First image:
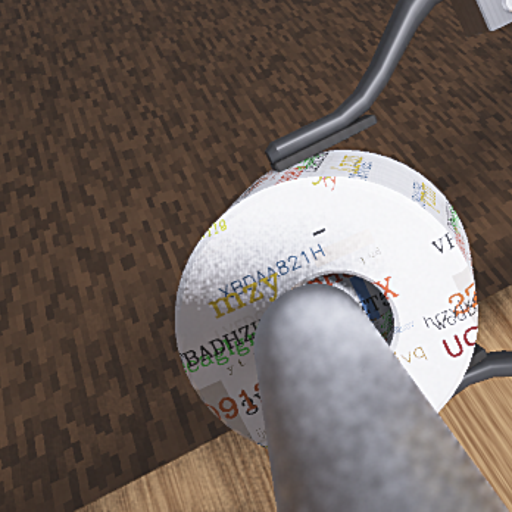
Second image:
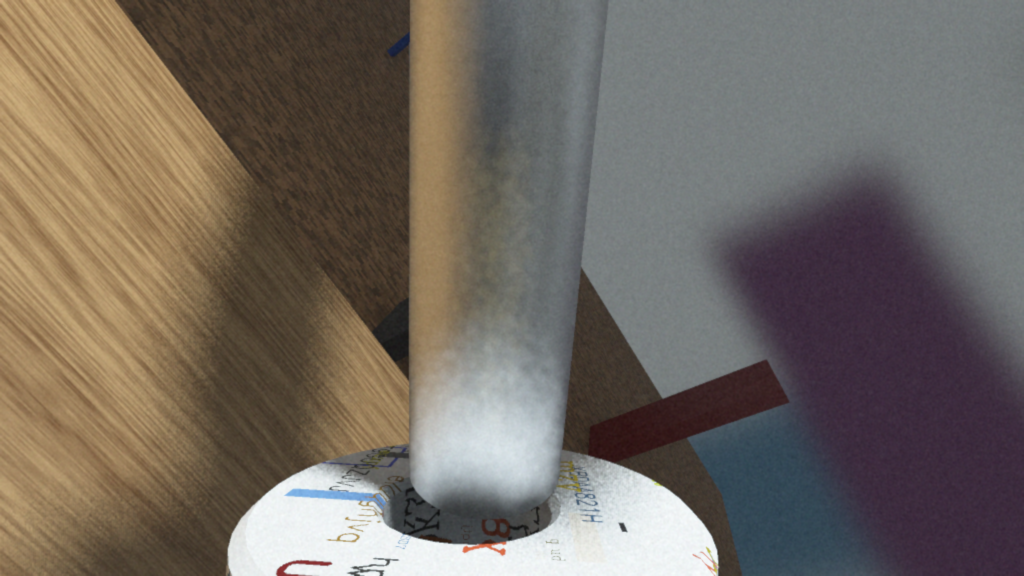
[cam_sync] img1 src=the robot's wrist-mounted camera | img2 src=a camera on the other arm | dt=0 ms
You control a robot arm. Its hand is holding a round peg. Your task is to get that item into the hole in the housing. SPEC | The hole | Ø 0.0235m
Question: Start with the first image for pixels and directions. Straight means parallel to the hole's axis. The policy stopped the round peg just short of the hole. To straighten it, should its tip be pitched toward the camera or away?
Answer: Its tip should be pitched toward the camera.
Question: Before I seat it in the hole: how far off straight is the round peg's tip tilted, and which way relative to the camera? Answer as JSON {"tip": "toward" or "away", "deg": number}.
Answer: {"tip": "away", "deg": 14}
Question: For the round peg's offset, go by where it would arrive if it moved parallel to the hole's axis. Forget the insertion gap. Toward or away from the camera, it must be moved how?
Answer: Toward the camera
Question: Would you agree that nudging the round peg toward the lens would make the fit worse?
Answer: No
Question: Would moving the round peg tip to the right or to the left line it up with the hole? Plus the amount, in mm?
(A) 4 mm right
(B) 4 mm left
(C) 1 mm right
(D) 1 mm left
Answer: A
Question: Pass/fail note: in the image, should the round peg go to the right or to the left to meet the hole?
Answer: To the right
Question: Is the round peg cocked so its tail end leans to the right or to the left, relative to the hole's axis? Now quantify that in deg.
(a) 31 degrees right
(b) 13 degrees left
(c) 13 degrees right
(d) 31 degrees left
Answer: c
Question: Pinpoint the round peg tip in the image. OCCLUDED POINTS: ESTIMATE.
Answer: [311, 339]
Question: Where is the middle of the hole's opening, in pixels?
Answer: [337, 329]
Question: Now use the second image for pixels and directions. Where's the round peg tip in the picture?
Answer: [484, 464]
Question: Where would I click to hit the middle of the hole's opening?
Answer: [468, 500]
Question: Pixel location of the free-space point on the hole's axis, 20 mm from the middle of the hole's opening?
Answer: [475, 357]
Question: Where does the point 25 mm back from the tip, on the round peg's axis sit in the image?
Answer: [493, 306]
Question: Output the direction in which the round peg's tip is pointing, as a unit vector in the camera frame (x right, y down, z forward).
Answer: [-0.06, 0.96, 0.28]
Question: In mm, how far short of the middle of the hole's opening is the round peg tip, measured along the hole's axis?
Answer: 4 mm
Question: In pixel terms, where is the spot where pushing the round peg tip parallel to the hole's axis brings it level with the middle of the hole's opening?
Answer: [483, 489]
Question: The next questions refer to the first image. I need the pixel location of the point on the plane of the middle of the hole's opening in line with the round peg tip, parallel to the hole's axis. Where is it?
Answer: [314, 330]
